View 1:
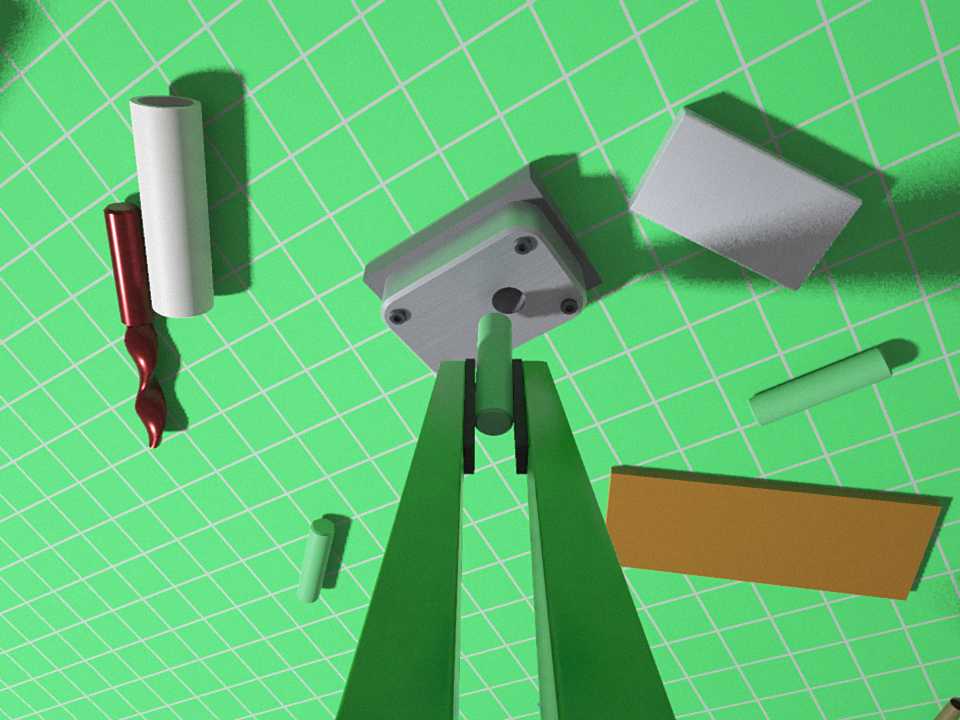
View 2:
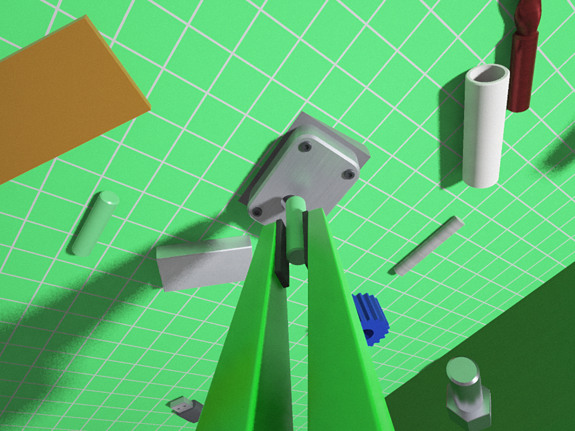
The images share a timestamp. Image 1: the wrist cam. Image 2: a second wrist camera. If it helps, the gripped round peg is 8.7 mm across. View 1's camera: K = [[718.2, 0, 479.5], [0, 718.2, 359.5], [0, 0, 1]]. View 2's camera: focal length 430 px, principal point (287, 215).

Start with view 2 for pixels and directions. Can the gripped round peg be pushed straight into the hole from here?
No. Tilt the gripped round peg's rear end 3 degrees to the left and 2 degrees toward the viewer, pivoting on its tip. Move the gripped round peg 0.0022 m to the left and 0.0039 m away from the viewer. Then push it straight in.
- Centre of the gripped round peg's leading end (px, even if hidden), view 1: (495, 324)
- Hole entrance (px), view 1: (508, 300)
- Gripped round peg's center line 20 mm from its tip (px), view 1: (494, 374)
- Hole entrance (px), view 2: (290, 203)
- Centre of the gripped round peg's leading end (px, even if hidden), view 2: (295, 203)
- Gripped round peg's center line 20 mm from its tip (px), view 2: (296, 230)
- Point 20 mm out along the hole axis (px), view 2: (289, 227)
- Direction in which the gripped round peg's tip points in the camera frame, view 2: [-0.01, -0.56, 0.83]
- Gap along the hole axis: 0.0066 m
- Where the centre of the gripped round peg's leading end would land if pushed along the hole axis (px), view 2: (295, 196)
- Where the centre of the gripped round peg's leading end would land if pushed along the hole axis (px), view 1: (494, 308)
